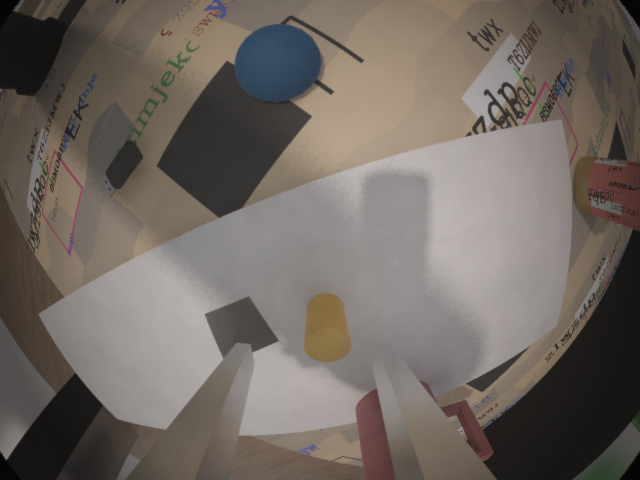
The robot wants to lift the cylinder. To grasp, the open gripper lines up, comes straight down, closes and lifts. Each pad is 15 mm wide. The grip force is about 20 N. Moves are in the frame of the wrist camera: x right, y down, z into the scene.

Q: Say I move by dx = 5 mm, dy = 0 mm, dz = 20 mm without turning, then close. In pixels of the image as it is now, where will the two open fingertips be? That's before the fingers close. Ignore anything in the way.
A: (271, 337) and (375, 335)

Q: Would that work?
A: Yes

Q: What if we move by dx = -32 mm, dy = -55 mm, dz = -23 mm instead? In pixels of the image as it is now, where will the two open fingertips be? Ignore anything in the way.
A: (153, 235) and (296, 232)

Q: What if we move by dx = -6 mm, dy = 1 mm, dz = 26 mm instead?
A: (253, 334) and (352, 335)

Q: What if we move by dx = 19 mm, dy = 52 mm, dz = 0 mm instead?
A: (297, 433) and (398, 426)
